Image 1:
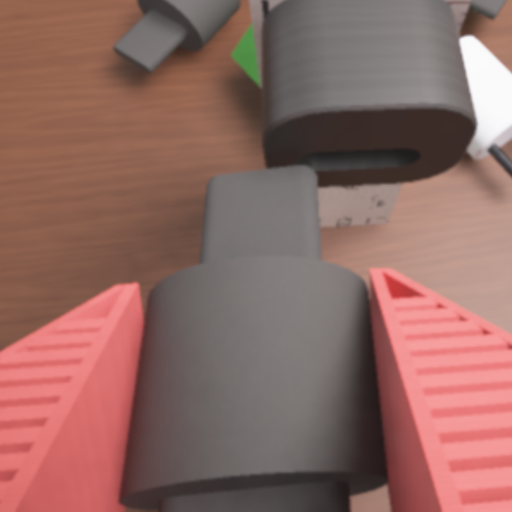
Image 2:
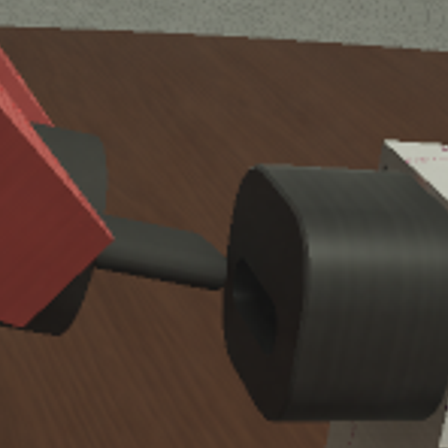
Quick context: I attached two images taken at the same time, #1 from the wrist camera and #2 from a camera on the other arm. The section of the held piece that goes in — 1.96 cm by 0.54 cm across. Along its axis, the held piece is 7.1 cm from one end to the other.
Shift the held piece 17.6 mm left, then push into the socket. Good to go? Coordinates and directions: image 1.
No. That move goes the wrong way. Swing the held piece's back end 10 degrees to the far side, pivoting on its tip. Roll it 8 degrees clockwise, as seen from its back end. Shift the held piece 17.6 mm right. Then push it straight in.
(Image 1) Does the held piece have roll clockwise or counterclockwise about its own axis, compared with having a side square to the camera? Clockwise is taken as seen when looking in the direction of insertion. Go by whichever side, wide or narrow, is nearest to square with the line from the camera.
Counterclockwise
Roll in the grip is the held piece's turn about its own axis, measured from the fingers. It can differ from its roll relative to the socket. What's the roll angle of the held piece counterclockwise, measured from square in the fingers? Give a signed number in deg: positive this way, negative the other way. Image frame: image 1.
8
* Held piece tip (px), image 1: (261, 177)
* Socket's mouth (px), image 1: (359, 159)
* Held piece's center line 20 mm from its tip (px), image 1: (260, 287)
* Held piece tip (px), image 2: (208, 261)
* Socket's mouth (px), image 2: (254, 305)
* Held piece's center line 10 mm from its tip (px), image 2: (148, 249)
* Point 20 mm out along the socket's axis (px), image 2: (119, 303)
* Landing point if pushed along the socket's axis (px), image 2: (223, 262)
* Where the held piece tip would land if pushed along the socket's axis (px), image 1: (261, 165)
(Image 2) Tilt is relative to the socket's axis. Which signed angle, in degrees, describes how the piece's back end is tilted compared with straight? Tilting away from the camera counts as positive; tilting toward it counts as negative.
-4°
